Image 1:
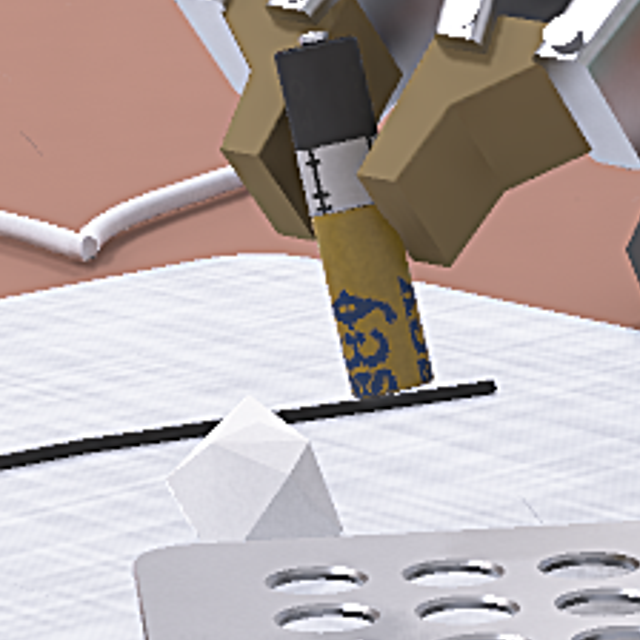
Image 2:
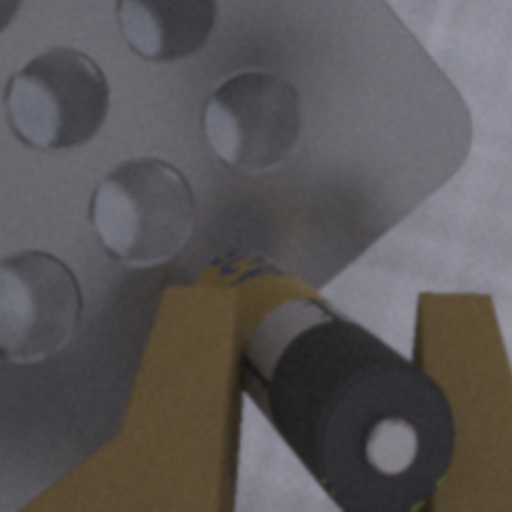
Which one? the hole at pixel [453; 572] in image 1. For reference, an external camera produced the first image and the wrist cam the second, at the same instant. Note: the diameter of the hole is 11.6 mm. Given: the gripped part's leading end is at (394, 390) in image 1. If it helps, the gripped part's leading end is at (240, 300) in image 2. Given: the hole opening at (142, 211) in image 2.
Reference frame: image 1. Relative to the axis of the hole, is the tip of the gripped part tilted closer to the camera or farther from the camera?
Closer
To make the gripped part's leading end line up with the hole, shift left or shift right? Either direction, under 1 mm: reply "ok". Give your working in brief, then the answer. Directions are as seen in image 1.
Tip at (394, 390), hole at (453, 572)
Gap along the axis ≈ 20.6 mm
Pushed straight in, it lands at (400, 549)
Its miss has a component of 52.3 px left
Scale that way ≈ 8.02 px/mm
Offset = 52.3 / 8.02 = 6.5 mm
Final answer: Right
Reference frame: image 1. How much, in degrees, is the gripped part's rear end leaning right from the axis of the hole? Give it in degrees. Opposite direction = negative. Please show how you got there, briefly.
Tip at (394, 390)
30 mm back along its center line: (340, 154)
If it were straight, that would be at (385, 153)
The difference has a component of 45.7 px left
At about 8.13 px/mm, that's 45.7 / 8.13 = 5.6 mm
Its rear end leans asin(5.6 / 30) = 11° that way, so its tip points right
Final answer: -11
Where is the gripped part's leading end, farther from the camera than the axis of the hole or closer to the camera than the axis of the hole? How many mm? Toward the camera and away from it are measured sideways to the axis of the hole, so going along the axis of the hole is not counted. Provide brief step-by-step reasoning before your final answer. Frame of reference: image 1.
Tip at (394, 390), hole at (453, 572)
Gap along the axis ≈ 20.6 mm
Pushed straight in, it lands at (400, 549)
Its miss has a component of 25.2 px farther from the camera
Scale that way ≈ 2.11 px/mm
Offset = 25.2 / 2.11 = 11.9 mm
Final answer: Farther, 11.9 mm
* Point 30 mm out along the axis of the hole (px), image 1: (445, 337)
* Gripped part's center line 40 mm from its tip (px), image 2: (368, 424)
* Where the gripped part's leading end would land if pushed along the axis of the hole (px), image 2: (242, 265)
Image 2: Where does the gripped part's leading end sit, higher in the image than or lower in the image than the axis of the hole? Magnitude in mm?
Lower, 6.3 mm
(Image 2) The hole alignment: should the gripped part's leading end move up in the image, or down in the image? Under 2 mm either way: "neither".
Up
